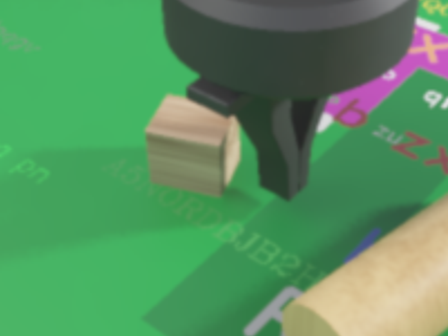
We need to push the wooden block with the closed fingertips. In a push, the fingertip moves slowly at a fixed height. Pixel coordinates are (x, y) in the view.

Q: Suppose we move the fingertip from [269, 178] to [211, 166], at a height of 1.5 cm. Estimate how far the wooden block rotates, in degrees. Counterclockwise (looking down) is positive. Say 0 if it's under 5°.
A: -22
